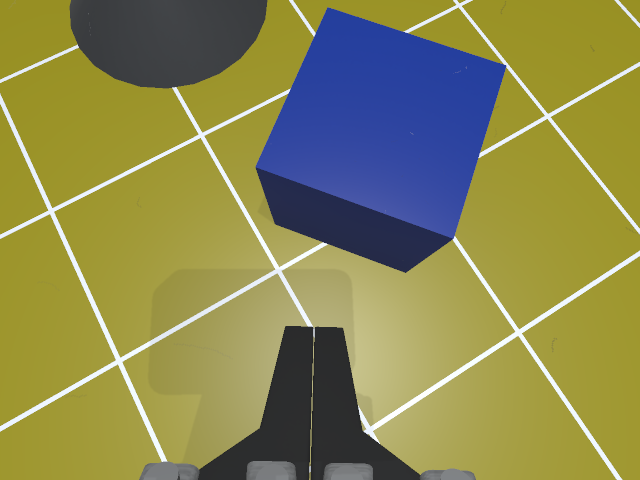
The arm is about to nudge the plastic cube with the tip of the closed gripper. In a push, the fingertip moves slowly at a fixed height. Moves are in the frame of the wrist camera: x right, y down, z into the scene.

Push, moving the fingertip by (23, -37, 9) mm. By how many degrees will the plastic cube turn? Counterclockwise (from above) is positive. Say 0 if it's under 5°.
21

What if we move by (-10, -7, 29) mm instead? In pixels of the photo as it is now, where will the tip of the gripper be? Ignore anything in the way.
(280, 304)

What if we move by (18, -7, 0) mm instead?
(391, 321)
